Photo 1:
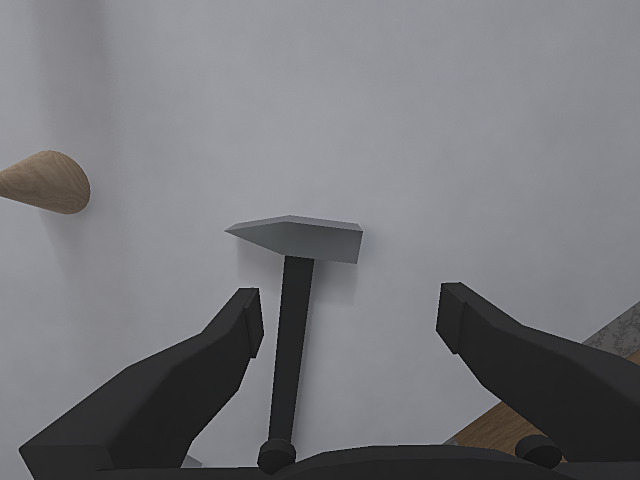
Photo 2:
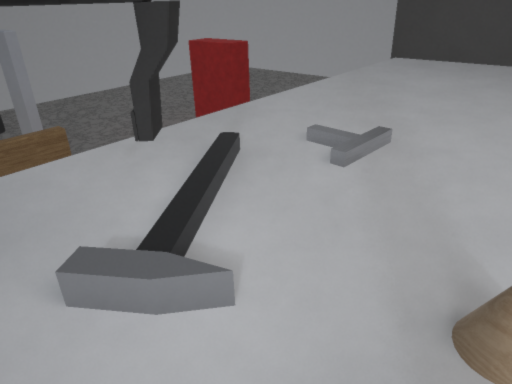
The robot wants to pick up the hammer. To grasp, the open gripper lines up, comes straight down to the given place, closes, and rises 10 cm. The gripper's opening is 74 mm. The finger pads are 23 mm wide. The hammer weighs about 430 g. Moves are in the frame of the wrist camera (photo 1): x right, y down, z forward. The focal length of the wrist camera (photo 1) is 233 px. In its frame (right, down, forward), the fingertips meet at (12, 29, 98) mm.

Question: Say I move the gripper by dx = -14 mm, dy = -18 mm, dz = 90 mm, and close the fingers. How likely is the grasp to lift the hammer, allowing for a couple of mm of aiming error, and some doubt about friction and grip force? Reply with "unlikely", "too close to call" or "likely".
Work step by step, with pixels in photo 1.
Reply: Open fingertips: (272, 254) and (364, 252)
Their height above the table: 5 mm
Way in: clear.
The fingers overlap it by 20 mm from their tips.
Width at the pads: 61 mm
Once gripped, the pads press on it about 10° from head-on.
Weight: about 430 g
Center of mass: (303, 259), 10 mm horizontally from the middle of where it's gripped
The pads can hold that.
Answer: likely

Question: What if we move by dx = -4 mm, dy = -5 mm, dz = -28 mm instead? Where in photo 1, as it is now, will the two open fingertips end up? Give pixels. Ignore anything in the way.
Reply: (225, 323) and (469, 317)

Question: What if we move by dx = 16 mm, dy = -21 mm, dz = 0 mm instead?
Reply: (299, 262) and (475, 257)
